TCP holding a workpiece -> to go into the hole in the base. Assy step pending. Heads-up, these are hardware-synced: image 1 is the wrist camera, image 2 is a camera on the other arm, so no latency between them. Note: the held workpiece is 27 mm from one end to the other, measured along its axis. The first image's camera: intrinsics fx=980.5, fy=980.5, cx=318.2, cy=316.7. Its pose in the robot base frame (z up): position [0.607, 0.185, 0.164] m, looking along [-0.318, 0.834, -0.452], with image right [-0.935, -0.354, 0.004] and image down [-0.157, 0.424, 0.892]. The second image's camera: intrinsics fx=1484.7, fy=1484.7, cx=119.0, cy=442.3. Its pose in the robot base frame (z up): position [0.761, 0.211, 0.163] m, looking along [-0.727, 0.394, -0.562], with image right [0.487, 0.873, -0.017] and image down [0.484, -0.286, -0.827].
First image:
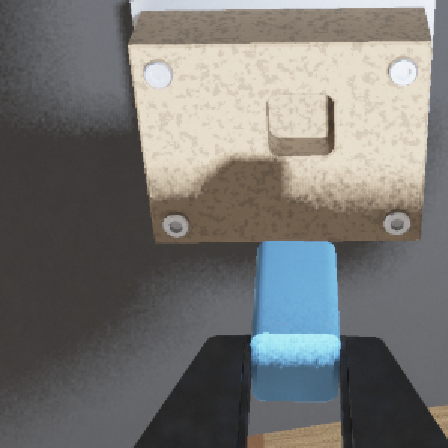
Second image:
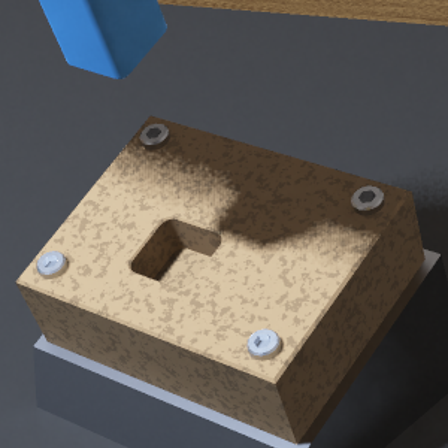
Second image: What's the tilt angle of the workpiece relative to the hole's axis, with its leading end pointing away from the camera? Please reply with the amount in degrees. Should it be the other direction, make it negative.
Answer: 0
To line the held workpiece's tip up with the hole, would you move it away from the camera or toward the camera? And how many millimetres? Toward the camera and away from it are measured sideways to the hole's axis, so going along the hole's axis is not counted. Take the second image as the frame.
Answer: Toward, 2.9 mm
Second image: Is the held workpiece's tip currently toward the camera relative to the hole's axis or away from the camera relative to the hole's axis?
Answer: Away
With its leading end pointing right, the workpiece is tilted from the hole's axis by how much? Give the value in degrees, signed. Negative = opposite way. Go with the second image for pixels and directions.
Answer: +1
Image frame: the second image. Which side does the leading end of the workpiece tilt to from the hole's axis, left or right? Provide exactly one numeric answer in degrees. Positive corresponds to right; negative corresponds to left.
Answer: +1
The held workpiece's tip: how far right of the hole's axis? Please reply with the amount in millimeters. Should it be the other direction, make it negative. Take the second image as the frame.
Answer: +3.5
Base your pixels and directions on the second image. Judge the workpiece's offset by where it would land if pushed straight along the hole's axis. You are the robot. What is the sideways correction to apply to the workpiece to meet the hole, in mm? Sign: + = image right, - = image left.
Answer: -3.5 mm
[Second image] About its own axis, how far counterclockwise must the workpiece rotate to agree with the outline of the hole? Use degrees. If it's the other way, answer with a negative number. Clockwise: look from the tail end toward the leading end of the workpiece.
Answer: +2
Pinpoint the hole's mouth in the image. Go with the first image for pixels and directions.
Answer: [300, 126]
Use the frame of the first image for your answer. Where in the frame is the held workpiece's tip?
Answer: [296, 270]
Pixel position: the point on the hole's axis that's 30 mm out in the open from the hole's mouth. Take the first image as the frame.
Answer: [297, 203]
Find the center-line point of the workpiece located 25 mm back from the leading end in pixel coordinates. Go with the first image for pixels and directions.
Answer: [295, 363]
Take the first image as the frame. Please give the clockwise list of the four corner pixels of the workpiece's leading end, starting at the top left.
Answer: [262, 242], [330, 242], [328, 297], [263, 297]
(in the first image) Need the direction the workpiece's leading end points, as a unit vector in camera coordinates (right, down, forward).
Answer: [-0.01, -0.59, 0.81]
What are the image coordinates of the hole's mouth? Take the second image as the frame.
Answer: [175, 251]
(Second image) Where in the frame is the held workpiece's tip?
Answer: [118, 48]
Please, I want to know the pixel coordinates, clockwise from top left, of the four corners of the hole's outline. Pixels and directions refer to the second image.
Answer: [166, 215], [226, 234], [184, 289], [125, 267]
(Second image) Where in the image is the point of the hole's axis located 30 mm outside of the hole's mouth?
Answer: [128, 133]
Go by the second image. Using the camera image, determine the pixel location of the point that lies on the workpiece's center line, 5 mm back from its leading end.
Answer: [108, 24]
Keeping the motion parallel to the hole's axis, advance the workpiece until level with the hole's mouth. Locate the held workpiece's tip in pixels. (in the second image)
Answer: [189, 233]
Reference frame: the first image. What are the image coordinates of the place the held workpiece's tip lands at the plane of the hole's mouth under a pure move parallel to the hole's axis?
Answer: [300, 147]
